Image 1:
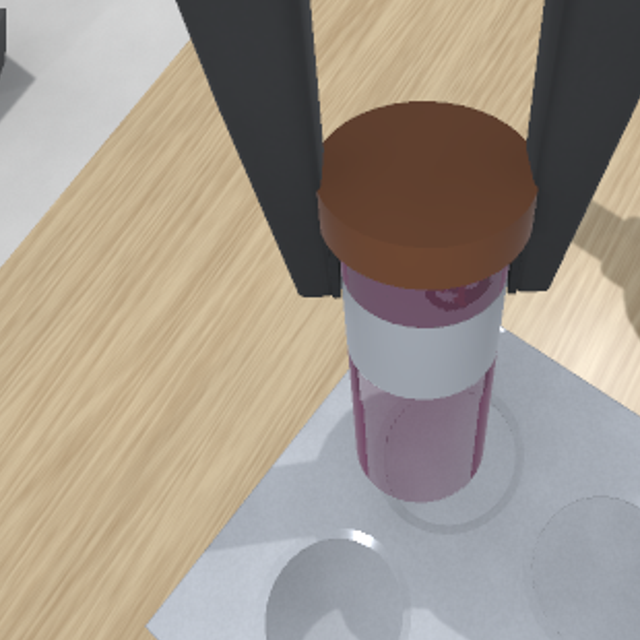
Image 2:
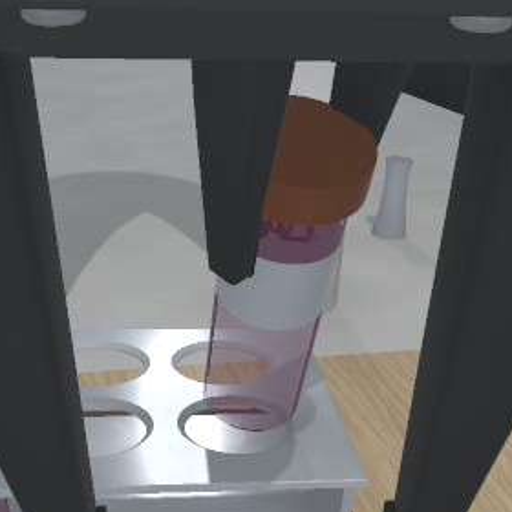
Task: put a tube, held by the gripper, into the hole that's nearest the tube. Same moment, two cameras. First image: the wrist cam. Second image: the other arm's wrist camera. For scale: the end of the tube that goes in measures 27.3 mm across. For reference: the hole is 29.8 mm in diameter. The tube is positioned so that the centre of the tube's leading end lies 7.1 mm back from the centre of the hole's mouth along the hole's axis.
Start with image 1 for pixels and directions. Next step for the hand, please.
Swing the tube's rear end 10° left and 18° down in the image, pivoting on its lower end. Move the tube 5 mm right. Then slide it straight in.
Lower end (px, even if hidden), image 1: (420, 444)
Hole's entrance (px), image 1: (447, 453)
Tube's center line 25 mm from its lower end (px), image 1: (421, 377)
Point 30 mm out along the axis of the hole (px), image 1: (424, 420)
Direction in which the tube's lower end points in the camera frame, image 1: [-0.02, 0.71, 0.70]
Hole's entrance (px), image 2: (235, 422)
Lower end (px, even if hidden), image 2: (250, 396)
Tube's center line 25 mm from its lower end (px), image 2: (263, 331)
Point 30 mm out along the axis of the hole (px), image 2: (239, 323)
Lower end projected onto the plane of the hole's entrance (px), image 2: (249, 418)
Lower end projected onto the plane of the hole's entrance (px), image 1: (425, 451)
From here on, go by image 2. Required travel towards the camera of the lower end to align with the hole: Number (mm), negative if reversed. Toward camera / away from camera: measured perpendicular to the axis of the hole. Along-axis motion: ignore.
+3
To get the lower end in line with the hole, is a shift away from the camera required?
No
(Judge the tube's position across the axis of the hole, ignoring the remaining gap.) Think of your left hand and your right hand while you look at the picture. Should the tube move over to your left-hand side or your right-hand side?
It should move over to the left-hand side.
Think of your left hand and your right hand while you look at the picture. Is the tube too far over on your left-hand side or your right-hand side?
It's too far over on the right-hand side.
